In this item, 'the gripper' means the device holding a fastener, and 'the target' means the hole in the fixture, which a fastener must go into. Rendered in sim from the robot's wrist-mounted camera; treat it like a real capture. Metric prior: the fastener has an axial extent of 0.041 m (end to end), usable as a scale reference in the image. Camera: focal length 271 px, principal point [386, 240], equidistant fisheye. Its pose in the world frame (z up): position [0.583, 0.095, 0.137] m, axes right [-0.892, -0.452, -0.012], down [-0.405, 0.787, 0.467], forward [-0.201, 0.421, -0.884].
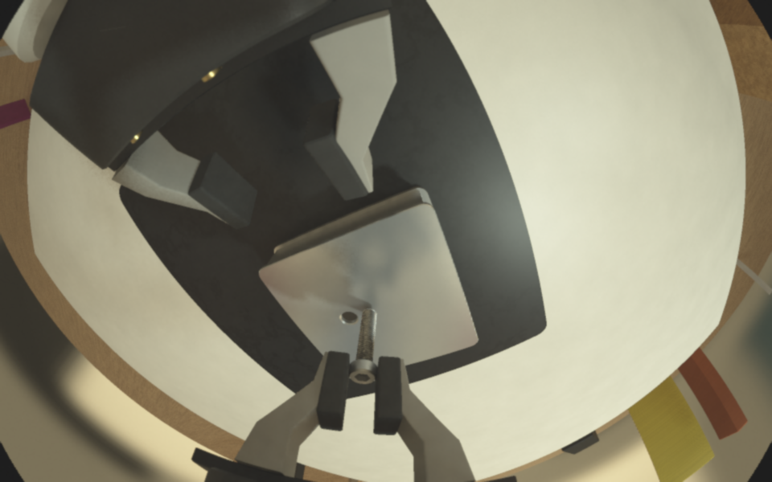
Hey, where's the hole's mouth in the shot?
[349, 318]
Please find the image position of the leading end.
[369, 313]
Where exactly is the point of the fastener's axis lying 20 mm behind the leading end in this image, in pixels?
[366, 342]
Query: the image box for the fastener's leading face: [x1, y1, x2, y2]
[362, 308, 376, 318]
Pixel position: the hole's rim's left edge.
[341, 317]
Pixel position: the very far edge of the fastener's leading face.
[368, 318]
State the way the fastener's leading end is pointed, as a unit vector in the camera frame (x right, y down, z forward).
[0.03, -0.48, 0.87]
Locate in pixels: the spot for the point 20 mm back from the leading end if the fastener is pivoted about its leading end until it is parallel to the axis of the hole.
[367, 341]
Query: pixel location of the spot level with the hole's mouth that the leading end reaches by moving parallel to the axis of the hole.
[369, 309]
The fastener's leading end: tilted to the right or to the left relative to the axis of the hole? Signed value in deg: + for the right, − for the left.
+1
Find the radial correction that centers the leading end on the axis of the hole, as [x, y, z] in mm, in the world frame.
[7.3, 12.2, 0.0]
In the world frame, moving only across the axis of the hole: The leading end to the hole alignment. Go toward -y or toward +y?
+y
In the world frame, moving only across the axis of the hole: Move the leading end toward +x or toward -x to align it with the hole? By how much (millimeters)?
+x, 7.3 mm
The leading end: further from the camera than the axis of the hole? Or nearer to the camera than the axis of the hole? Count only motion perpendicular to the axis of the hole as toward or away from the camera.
nearer
